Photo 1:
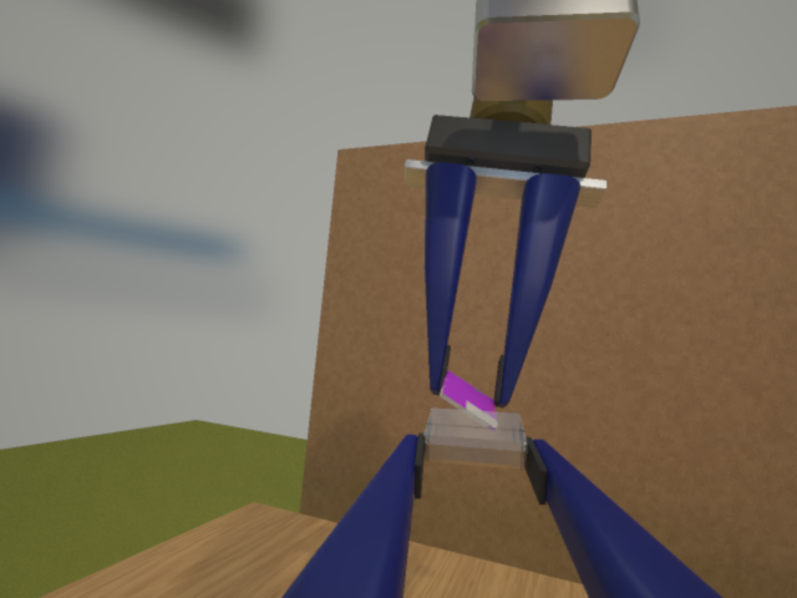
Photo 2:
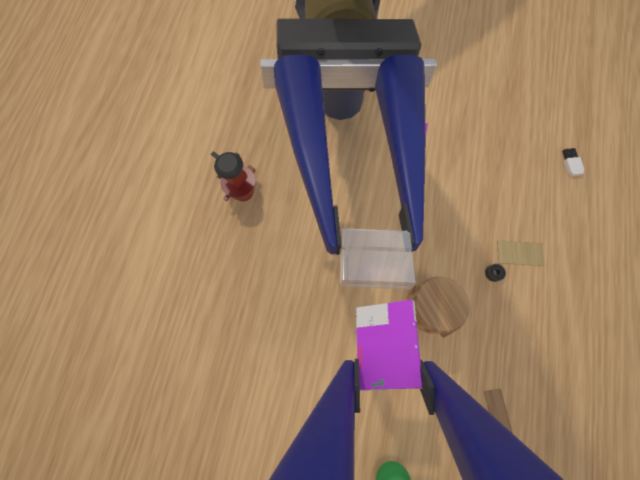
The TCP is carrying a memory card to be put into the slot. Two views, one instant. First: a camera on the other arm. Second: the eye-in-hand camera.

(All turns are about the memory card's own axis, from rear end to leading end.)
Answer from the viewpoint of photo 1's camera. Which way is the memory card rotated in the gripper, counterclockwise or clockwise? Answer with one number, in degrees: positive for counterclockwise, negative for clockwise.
-24

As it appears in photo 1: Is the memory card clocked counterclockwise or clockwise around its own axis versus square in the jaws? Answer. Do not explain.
clockwise

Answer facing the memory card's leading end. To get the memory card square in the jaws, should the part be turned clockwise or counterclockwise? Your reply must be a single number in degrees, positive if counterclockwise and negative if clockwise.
+24

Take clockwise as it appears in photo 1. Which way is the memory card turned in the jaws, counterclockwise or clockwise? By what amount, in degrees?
clockwise, 24°
